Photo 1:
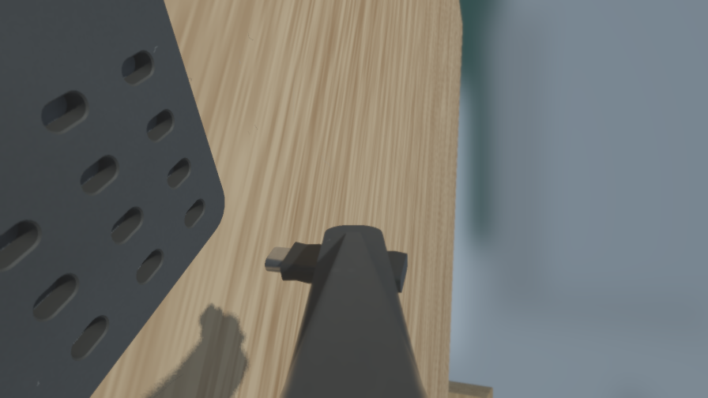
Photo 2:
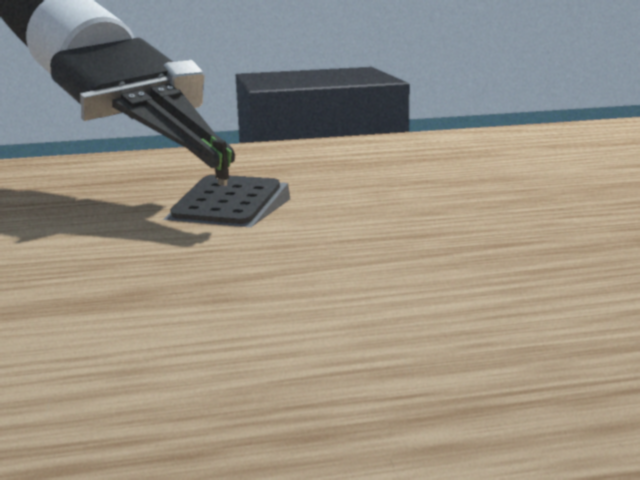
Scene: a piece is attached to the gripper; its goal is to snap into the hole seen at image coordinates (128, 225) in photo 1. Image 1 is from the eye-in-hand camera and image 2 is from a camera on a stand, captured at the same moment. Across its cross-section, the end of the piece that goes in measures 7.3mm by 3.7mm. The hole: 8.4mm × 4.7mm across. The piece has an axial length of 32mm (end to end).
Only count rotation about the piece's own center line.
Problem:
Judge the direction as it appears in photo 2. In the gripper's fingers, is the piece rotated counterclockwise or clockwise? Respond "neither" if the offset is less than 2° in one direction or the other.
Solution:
counterclockwise
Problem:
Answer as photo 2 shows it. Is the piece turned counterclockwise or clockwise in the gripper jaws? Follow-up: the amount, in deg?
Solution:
counterclockwise, 19°
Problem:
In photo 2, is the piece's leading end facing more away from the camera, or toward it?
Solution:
away
